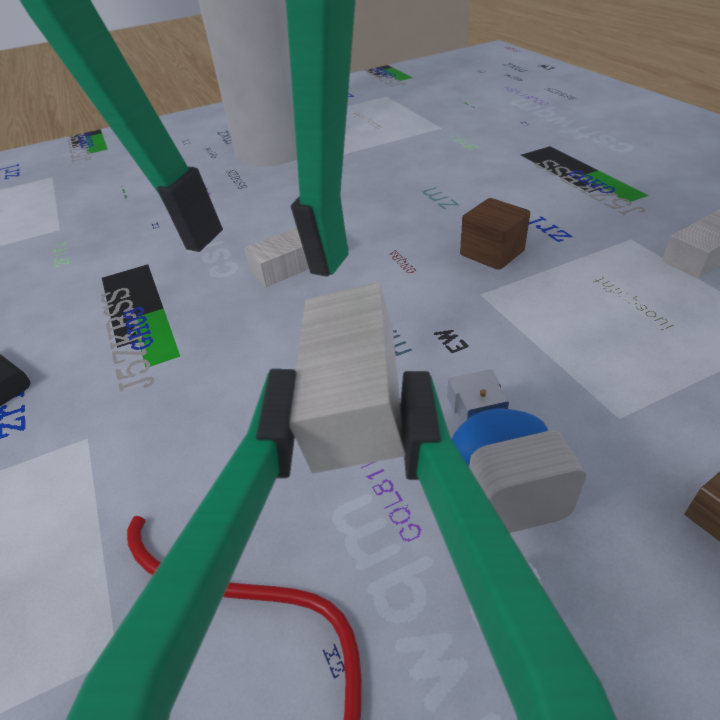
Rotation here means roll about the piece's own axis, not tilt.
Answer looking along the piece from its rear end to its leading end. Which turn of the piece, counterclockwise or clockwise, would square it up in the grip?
Clockwise
